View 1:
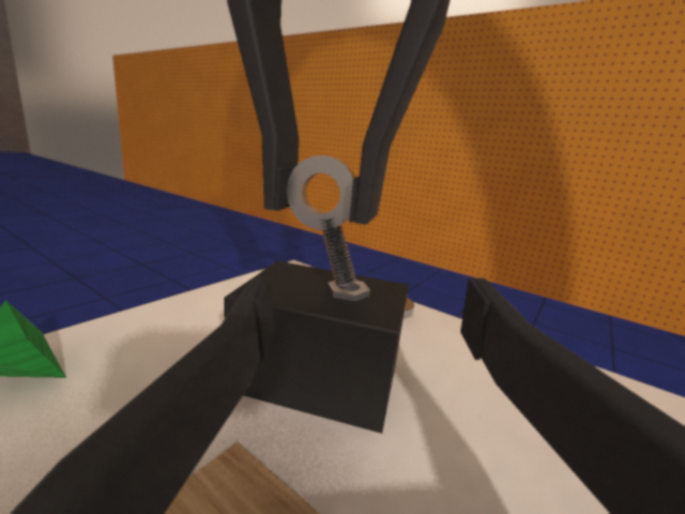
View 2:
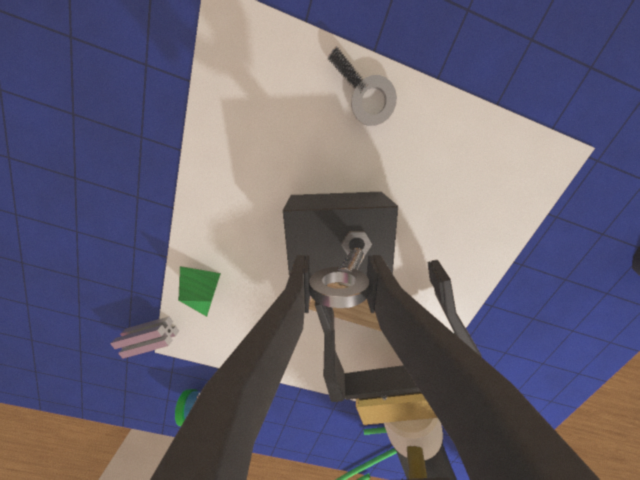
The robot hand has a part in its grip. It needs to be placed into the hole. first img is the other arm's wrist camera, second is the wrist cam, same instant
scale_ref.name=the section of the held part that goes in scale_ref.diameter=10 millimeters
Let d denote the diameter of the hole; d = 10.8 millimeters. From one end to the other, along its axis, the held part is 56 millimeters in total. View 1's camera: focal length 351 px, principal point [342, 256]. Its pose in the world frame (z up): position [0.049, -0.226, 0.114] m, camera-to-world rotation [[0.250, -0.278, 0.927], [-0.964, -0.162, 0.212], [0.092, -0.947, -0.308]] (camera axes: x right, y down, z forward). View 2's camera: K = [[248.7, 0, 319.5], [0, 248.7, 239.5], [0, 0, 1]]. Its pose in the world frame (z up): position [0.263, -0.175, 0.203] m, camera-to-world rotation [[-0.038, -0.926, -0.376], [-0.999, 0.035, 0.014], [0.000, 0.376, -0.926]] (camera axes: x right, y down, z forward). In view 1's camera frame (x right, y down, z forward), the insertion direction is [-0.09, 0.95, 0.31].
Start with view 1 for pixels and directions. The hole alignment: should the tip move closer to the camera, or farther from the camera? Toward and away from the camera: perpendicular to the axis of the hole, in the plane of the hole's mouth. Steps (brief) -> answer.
View 1: tip at [346, 283], hole at [348, 286]
View 2: tip at [356, 254], hole at [356, 244]
Let g be the gap along the axis, d the offset away from view 1's camera, and s the offset to the right in view 1
s ≈ -1.3 mm
In view 1 it looks 1.2 mm out along the axis: 0.92 g + 0.38 d = 1.2
In view 2 it looks 6.0 mm out along the axis: 0.42 g - 0.9 d + 0.11 s = 6.0
Solving: g = 3.5 mm, d = -5.2 mm
=> Farther
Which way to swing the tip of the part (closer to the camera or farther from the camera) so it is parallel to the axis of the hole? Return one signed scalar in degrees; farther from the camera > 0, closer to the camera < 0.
6
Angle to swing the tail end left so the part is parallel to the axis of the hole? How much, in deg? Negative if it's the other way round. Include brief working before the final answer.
Tip at [346, 283]
50 mm back along its center line: [317, 172]
If it were straight, that would be at [357, 169]
The difference has a component of 40.7 px left
At about 2.41 px/mm, that's 40.7 / 2.41 = 16.9 mm
Its tail end leans asin(16.9 / 50) = 20° that way, so its tip points right
=> -20
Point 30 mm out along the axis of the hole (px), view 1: [355, 223]
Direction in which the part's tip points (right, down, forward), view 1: [0.24, 0.95, 0.18]
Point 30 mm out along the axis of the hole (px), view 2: [364, 266]
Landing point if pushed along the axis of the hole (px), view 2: [356, 252]
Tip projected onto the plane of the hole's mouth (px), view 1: [345, 290]
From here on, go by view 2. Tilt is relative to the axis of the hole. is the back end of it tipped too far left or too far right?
left
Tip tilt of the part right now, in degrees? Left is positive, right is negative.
-19°
